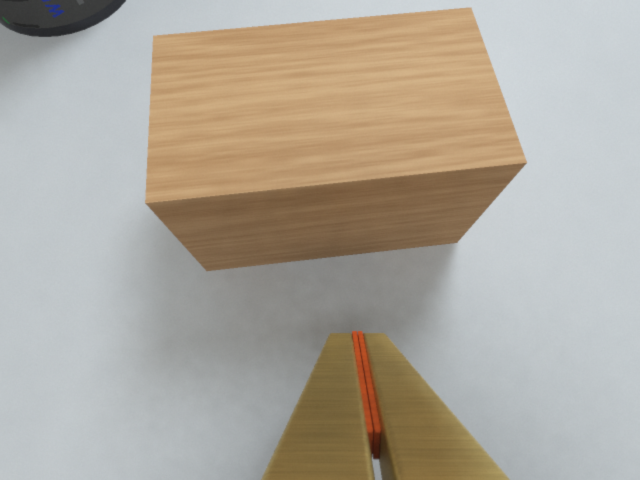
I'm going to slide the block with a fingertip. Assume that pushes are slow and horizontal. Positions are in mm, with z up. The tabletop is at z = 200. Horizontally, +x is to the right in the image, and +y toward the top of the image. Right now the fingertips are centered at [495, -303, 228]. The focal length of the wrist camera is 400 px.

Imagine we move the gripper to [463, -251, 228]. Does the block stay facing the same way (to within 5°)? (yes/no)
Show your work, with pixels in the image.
The push goes from [356, 341] to [253, 180].
In the image, it goes mostly up.
The center of mass is at [325, 152].
The push's line passes left of the center of mass.
Pushing up, left of the center of mass, turns it clockwise.
Answer: no

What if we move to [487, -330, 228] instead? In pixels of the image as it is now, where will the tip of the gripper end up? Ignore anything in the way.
[329, 447]

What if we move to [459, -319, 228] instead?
[223, 403]
